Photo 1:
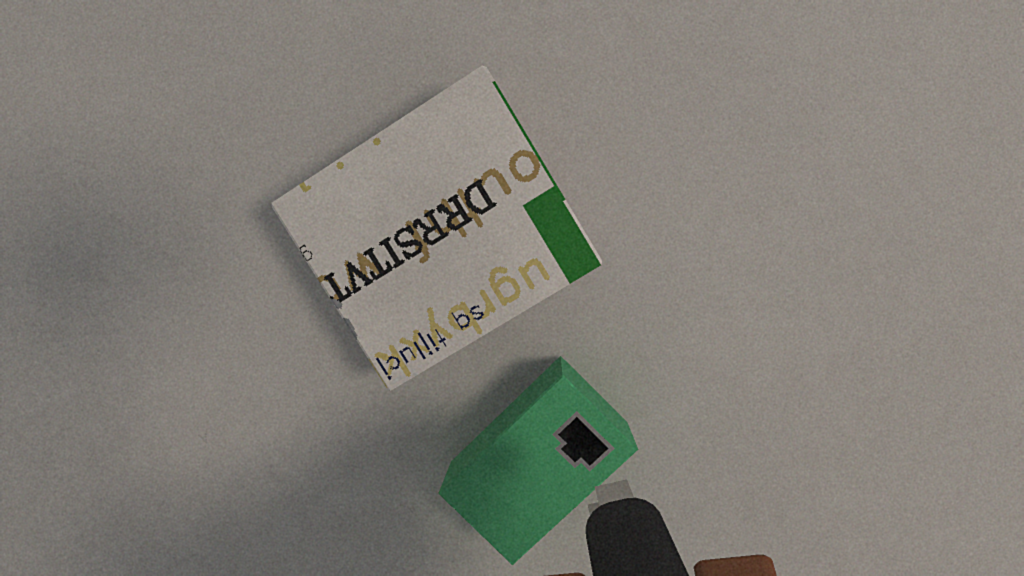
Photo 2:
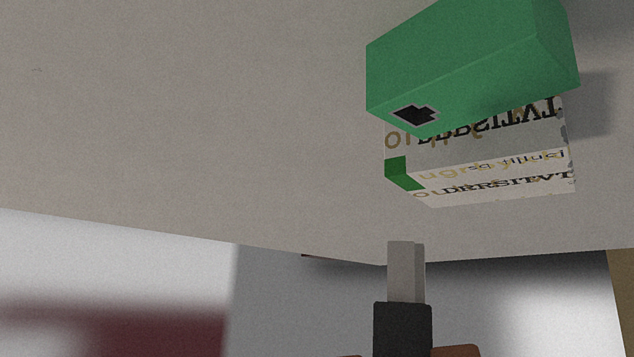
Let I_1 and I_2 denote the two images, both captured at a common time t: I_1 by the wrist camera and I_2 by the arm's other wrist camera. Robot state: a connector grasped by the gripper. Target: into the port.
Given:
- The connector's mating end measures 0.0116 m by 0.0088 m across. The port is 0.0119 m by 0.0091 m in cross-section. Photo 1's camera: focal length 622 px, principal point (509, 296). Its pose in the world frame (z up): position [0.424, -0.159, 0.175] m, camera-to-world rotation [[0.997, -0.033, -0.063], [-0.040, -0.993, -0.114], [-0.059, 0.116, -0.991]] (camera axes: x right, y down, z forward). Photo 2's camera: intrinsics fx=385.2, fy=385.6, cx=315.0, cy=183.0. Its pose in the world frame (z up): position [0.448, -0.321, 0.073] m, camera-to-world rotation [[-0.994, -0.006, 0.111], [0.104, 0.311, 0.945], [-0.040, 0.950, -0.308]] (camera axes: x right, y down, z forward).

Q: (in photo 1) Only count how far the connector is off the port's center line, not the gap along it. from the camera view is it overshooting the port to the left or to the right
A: to the right
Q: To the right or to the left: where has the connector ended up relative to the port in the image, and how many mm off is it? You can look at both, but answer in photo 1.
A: To the right, 4 mm
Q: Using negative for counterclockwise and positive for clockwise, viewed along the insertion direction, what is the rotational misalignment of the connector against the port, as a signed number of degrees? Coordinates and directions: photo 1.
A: +31°
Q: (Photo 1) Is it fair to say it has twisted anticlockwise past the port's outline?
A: No
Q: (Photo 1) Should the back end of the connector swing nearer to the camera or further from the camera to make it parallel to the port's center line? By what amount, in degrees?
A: 0 degrees
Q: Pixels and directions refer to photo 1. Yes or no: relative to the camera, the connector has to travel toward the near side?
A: Yes
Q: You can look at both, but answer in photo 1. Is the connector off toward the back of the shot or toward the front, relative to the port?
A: Toward the back
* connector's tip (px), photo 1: (617, 509)
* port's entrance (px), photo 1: (583, 441)
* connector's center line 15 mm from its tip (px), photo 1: (628, 547)
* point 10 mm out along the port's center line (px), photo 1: (585, 455)
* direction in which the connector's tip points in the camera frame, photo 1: [0.03, -0.10, 0.99]
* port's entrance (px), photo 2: (414, 115)
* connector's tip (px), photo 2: (402, 244)
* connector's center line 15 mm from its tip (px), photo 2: (403, 303)
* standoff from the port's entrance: 38 mm
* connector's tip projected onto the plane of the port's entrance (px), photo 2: (399, 115)
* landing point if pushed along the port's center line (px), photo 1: (600, 442)
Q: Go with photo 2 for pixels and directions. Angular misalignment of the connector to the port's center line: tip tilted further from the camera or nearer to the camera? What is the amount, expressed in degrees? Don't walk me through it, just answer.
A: 1 degree nearer
